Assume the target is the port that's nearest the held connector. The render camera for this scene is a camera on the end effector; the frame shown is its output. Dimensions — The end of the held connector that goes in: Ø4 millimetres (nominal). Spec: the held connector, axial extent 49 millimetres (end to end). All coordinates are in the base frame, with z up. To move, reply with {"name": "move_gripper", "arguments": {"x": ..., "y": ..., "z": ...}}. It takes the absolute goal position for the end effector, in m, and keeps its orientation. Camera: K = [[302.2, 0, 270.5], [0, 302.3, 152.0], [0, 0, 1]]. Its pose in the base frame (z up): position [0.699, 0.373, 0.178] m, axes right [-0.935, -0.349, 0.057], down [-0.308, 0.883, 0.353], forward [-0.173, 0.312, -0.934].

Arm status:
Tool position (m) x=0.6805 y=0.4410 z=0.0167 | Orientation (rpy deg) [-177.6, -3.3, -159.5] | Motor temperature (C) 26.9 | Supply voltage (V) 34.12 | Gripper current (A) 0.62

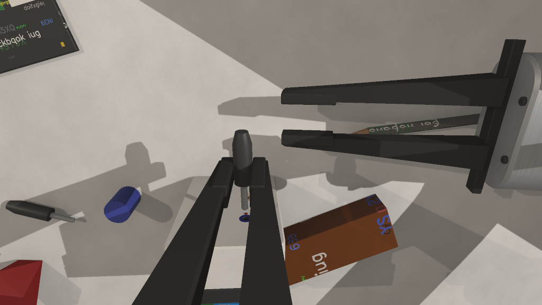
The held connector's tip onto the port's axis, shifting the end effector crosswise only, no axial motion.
{"name": "move_gripper", "arguments": {"x": 0.6802, "y": 0.4409, "z": 0.0142}}
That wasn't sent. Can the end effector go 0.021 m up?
{"name": "move_gripper", "arguments": {"x": 0.6805, "y": 0.4410, "z": 0.0377}}
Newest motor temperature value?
26.9 C
